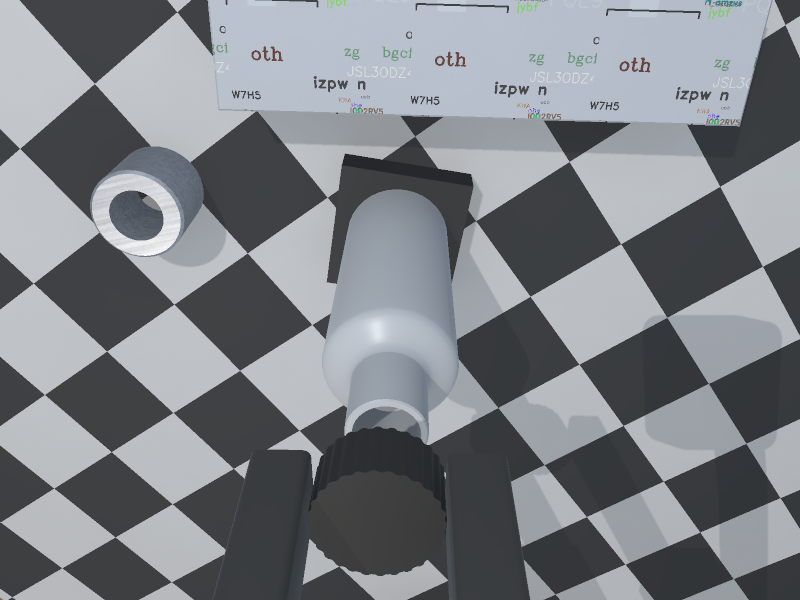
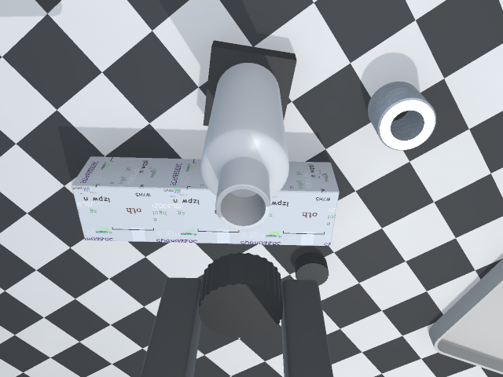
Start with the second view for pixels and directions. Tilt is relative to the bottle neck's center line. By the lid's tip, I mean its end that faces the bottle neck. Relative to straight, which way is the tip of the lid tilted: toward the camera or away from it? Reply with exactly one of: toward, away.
toward
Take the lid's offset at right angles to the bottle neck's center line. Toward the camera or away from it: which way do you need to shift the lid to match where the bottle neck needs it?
Toward
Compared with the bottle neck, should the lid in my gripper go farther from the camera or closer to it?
It should go closer to the camera.
